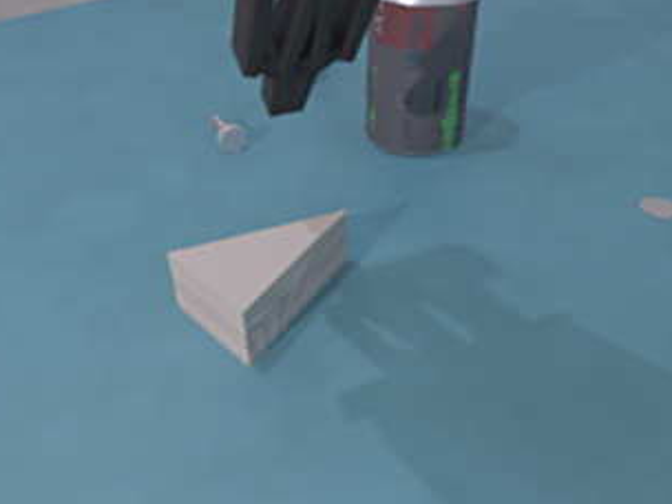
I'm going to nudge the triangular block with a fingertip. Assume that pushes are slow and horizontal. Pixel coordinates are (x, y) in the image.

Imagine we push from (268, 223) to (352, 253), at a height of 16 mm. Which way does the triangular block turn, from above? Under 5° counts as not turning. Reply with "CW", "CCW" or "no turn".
CW
